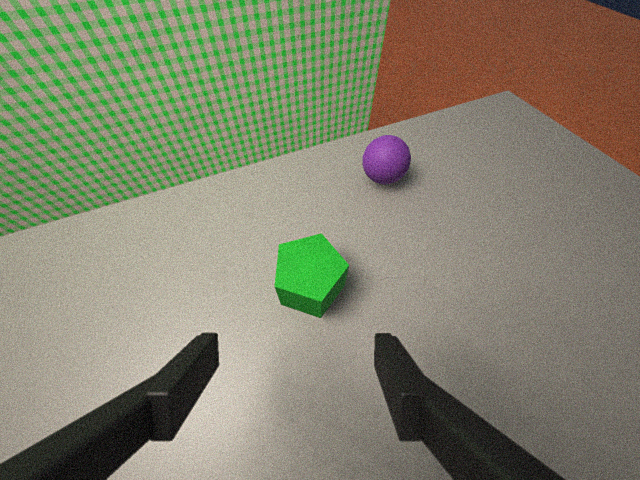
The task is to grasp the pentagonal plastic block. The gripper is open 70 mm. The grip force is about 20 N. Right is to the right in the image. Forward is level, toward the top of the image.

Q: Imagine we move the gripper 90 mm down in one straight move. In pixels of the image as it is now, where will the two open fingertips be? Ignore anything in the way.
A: (257, 372) and (352, 373)

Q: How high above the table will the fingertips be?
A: -8 mm

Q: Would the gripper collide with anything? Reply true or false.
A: true

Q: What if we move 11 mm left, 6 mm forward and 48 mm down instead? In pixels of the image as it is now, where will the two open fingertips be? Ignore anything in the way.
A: (227, 354) and (341, 354)

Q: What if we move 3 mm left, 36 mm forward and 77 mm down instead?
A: (256, 318) and (347, 319)
